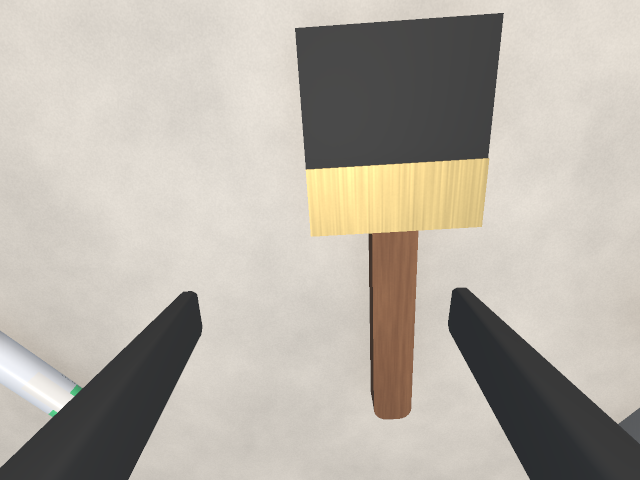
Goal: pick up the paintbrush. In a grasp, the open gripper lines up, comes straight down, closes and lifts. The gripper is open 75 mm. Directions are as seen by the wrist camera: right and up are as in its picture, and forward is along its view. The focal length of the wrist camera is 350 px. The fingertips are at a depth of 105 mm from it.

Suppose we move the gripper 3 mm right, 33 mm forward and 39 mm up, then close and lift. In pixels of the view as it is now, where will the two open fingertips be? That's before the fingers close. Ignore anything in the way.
(235, 194) and (425, 191)

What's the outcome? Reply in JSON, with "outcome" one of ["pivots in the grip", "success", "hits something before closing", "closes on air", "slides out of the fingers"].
{"outcome": "hits something before closing"}

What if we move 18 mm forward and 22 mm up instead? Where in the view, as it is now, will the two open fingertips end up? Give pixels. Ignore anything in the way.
(217, 237) and (430, 234)

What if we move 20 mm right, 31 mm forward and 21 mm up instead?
(279, 241) and (471, 238)

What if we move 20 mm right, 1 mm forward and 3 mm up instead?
(267, 301) and (516, 298)

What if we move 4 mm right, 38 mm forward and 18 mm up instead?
(240, 247) and (424, 245)

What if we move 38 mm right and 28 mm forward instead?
(325, 296) and (523, 293)

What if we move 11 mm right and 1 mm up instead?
(237, 306) and (487, 303)
